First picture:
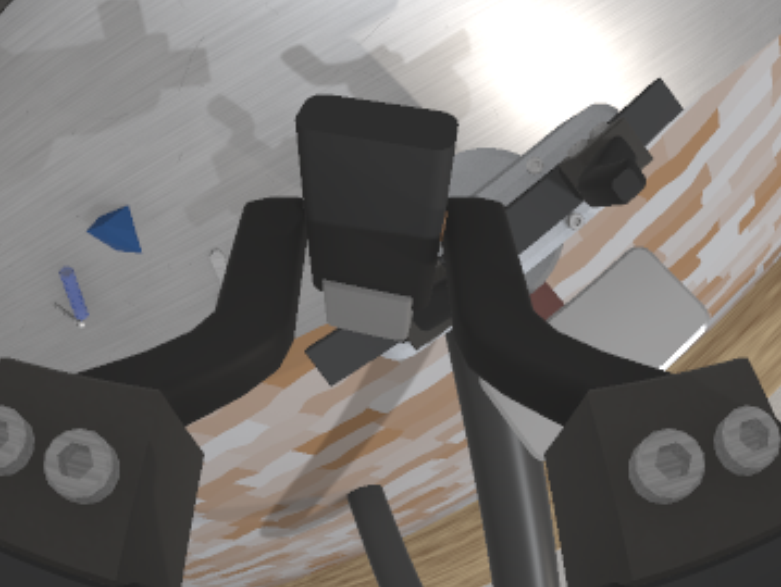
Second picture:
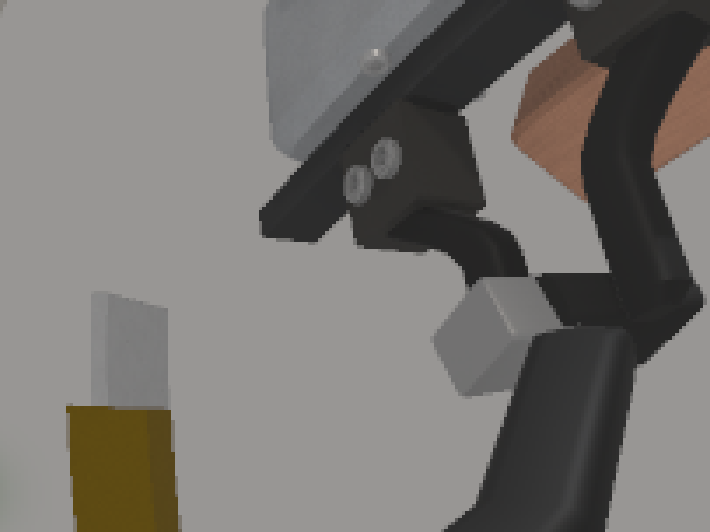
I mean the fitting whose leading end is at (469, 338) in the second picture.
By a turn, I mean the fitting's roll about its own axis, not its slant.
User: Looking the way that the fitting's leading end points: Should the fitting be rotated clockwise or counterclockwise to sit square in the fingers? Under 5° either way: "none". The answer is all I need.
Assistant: counterclockwise
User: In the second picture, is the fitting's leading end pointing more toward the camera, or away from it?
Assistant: toward
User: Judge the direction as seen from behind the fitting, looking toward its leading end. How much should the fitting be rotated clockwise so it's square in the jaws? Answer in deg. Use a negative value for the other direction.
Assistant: -14
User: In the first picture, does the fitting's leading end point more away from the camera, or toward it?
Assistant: away
